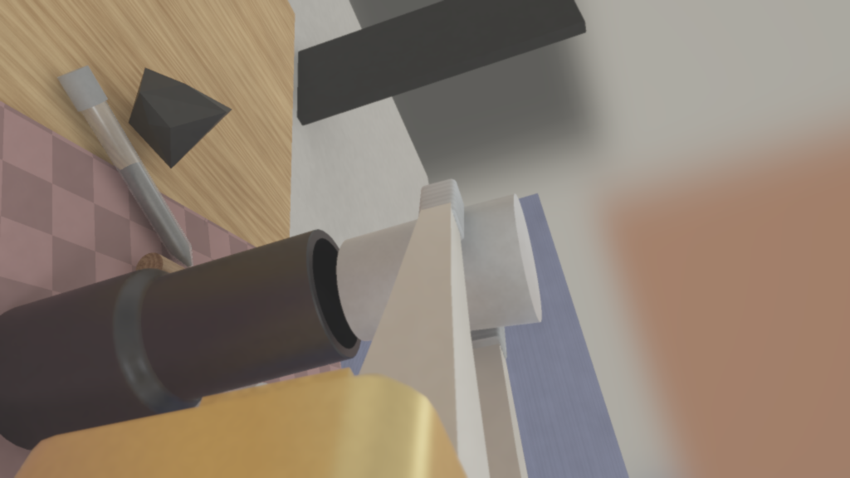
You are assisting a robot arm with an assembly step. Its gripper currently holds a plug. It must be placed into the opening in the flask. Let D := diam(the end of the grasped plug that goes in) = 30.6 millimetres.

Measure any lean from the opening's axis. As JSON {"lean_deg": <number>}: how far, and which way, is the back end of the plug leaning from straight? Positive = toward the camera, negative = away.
{"lean_deg": 5}
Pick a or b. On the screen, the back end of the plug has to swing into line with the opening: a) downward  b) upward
b
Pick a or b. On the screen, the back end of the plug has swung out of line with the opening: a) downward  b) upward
a
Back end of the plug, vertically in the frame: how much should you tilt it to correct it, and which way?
5°, up
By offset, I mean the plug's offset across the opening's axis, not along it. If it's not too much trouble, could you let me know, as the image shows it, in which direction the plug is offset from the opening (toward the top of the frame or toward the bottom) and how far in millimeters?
Toward the bottom of the frame, 0.7 mm
